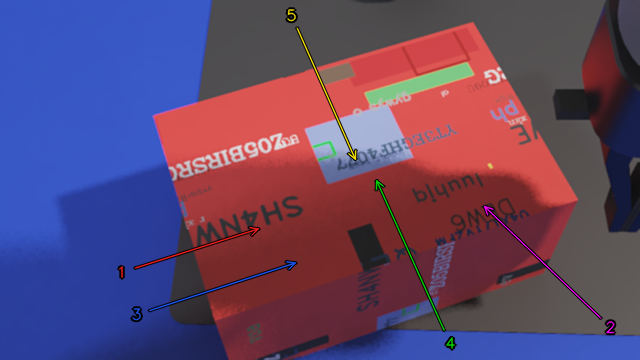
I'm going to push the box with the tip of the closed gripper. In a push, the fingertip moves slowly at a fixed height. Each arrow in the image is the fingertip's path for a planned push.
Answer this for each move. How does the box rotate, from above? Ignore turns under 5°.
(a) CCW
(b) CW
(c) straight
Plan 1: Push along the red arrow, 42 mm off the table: c
